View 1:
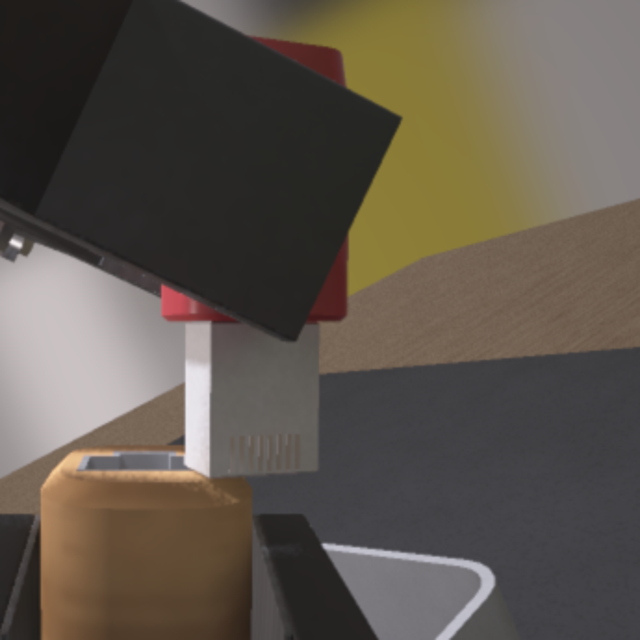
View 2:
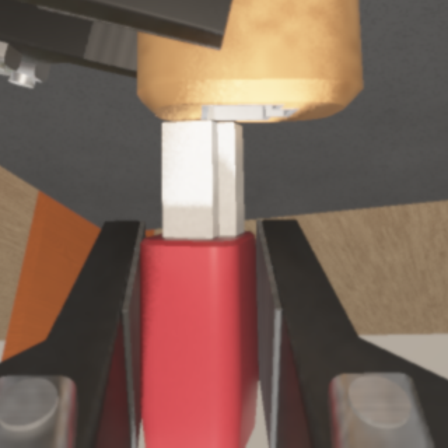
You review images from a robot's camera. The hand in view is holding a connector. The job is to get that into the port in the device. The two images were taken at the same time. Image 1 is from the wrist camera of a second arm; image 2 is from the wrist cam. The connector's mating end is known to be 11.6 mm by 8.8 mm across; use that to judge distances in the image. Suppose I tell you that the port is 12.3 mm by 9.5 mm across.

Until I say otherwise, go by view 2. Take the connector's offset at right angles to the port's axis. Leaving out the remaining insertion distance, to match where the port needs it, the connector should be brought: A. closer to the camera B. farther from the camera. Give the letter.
A
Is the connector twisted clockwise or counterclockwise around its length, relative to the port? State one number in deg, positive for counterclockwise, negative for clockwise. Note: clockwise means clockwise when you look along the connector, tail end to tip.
17
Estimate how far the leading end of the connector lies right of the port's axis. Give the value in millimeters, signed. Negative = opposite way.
-5.0
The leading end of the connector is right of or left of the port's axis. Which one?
Left
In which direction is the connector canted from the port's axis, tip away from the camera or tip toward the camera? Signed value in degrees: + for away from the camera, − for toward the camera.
0
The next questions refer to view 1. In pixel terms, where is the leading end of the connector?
[249, 469]
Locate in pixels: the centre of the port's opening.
[144, 462]
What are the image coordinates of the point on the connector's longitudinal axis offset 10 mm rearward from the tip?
[251, 371]
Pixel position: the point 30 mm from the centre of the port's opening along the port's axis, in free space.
[144, 182]
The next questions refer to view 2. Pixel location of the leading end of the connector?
[199, 124]
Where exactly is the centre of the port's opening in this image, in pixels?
[238, 113]
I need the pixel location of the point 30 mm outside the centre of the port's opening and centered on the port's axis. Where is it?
[243, 378]
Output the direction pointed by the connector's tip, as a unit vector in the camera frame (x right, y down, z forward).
[-0.01, -0.99, 0.13]
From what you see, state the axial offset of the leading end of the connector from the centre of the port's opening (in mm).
0.2 mm
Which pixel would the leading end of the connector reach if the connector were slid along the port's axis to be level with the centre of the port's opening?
[199, 123]
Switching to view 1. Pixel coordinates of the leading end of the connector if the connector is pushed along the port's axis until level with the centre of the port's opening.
[249, 471]
